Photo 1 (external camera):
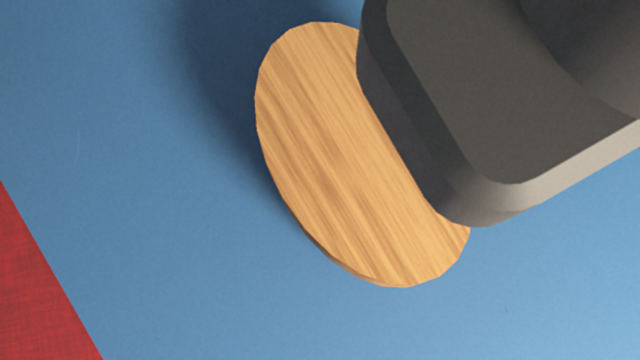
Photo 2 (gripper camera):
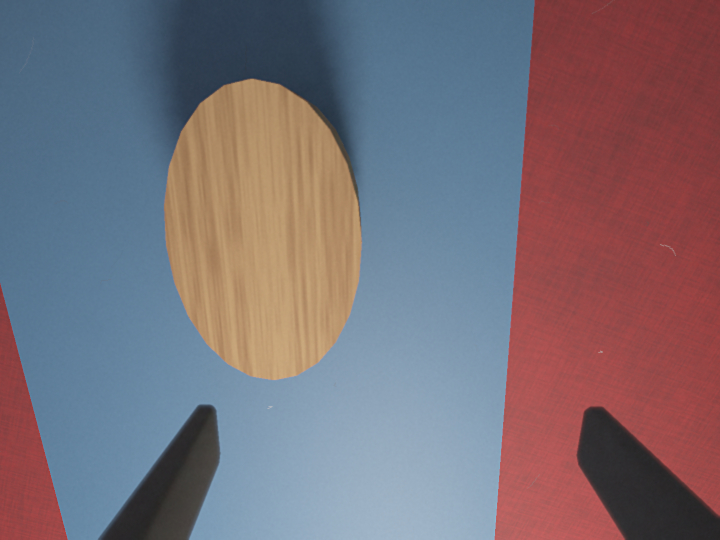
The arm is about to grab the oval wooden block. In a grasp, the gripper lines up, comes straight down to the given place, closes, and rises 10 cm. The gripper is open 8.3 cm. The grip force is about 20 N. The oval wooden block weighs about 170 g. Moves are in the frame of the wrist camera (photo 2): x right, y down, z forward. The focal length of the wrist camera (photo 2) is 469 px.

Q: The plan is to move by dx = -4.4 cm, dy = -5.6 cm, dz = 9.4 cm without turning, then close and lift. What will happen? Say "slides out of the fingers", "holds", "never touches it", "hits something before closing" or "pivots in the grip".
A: holds
